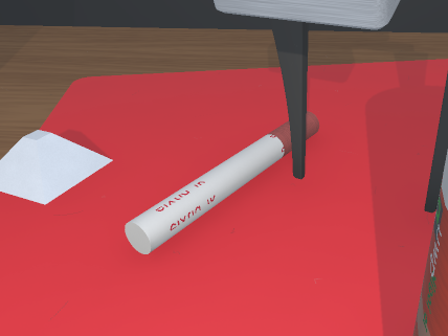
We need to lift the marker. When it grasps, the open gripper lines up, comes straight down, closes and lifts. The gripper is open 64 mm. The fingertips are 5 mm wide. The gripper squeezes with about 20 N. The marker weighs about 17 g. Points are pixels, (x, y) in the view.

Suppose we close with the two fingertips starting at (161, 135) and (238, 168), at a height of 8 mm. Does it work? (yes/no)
no
